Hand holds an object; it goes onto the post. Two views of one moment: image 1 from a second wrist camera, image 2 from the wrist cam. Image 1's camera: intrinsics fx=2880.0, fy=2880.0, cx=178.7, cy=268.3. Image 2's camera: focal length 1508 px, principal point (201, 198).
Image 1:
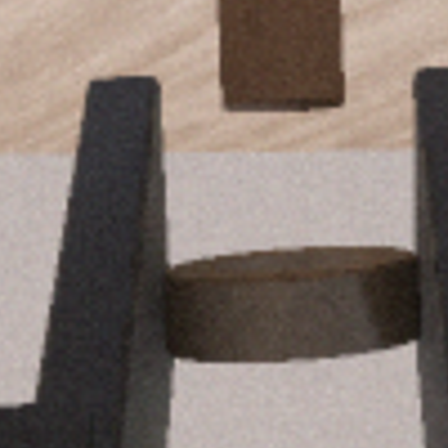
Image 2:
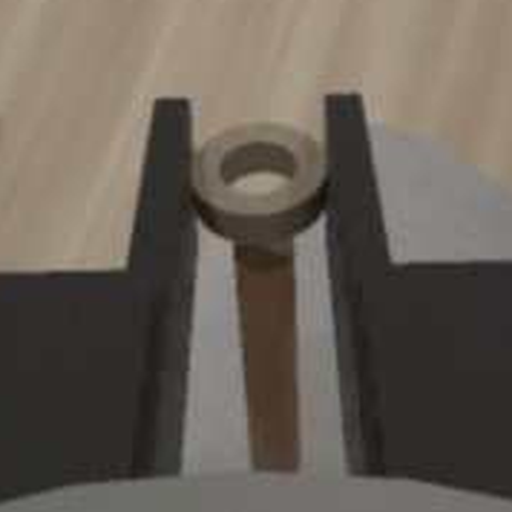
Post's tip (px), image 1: (283, 106)
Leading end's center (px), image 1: (288, 261)
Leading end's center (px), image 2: (260, 199)
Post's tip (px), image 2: (263, 247)
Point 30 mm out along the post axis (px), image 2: (254, 78)
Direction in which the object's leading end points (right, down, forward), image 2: [0.10, 0.73, 0.68]
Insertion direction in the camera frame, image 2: [0.07, 0.61, 0.79]
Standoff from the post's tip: 9.3 mm
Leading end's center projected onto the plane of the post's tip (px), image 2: (263, 246)
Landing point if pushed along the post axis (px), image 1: (283, 106)

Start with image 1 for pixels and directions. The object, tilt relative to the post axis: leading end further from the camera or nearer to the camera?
Nearer
